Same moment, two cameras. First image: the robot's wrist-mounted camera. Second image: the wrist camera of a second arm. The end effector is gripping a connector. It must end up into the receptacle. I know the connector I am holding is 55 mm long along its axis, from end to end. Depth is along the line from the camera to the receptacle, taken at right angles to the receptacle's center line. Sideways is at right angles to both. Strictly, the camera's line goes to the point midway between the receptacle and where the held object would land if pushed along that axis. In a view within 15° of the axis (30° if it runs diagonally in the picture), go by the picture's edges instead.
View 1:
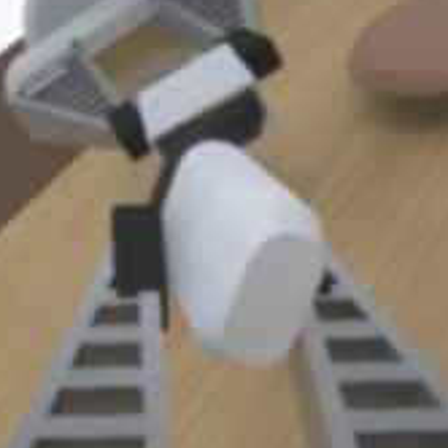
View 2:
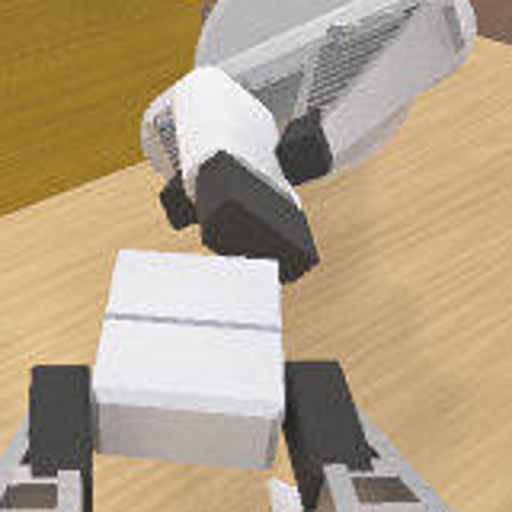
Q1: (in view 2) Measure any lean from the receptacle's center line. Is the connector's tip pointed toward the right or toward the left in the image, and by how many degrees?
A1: Toward the right, 8°
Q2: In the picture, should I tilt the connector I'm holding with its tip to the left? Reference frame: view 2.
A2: Yes
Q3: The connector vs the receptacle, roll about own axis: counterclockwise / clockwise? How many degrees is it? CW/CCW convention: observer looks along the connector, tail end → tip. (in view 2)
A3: counterclockwise, 39°
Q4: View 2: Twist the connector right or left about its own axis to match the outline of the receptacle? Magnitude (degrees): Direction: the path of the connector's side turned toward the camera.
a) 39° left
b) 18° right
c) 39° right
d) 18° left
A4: a
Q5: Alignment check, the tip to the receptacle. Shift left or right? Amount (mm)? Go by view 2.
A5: left, 10.4 mm
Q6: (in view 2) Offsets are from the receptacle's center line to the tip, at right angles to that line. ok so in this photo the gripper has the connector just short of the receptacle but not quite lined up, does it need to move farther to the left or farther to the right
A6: farther to the left
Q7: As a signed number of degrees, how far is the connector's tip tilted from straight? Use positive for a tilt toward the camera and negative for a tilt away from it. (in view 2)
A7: -4°
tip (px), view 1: (181, 182)
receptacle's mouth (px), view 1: (215, 135)
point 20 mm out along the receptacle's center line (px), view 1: (232, 170)
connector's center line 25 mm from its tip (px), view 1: (213, 224)
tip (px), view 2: (255, 249)
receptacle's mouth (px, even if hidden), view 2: (194, 288)
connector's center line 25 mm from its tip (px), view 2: (237, 173)
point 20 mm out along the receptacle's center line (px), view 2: (199, 225)
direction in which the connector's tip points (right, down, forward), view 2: [0.01, 0.71, -0.71]
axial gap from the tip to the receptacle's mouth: 13.4 mm
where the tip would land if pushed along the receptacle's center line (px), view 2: (255, 293)
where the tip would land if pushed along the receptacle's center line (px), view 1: (174, 158)
